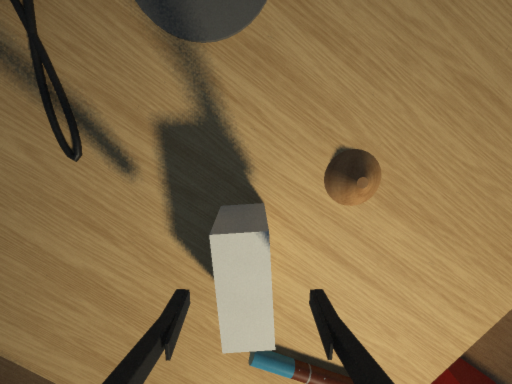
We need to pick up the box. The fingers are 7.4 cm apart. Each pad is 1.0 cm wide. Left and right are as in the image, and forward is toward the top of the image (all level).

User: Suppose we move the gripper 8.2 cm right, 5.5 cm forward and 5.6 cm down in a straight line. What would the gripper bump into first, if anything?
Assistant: The box
